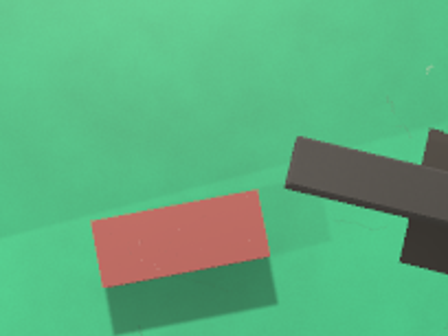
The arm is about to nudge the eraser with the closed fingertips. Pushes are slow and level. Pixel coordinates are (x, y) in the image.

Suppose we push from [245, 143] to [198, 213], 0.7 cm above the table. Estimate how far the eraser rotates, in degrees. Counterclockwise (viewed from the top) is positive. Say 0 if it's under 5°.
-20
